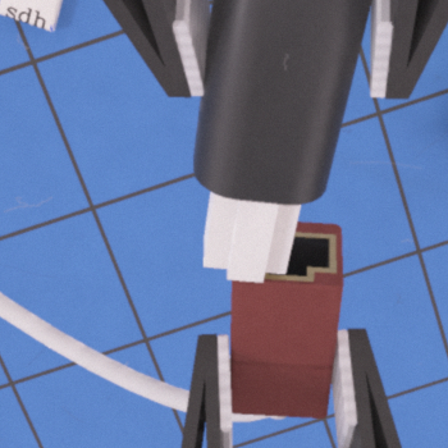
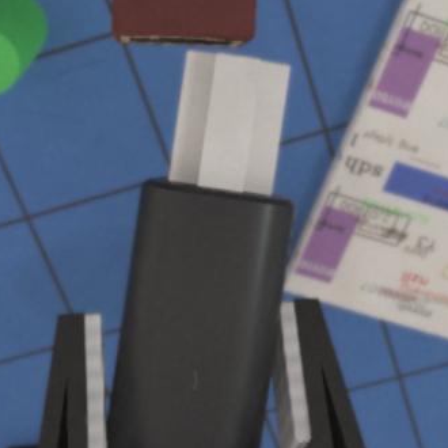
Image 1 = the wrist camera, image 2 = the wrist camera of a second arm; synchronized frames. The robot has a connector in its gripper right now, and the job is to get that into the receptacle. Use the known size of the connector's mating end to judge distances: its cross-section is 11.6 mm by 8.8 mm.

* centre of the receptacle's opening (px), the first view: [289, 250]
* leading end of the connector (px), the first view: [244, 256]
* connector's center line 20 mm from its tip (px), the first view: [265, 140]
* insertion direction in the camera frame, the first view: [-0.06, 0.76, 0.65]
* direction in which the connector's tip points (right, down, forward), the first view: [-0.18, 0.73, 0.66]
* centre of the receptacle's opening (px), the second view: [180, 41]
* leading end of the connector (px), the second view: [238, 59]
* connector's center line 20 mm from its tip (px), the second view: [213, 231]
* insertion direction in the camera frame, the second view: [0.03, -1.00, -0.04]
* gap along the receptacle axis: 2 mm
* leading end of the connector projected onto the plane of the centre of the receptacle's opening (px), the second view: [239, 40]
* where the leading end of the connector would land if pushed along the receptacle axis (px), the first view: [243, 267]

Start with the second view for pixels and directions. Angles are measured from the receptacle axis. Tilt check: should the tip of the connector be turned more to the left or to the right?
left

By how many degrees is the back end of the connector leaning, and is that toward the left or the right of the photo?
6°, toward the left.

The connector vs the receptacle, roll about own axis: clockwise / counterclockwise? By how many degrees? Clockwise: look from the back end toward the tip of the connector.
counterclockwise, 5°

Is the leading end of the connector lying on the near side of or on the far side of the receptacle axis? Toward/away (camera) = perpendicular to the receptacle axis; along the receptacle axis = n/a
near side

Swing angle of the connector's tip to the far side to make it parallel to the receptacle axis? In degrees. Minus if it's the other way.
-1

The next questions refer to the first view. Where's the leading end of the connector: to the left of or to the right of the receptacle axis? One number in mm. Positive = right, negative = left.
-7

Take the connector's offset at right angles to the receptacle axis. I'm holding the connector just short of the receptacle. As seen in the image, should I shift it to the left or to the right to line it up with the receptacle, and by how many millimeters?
To the right, 7 mm
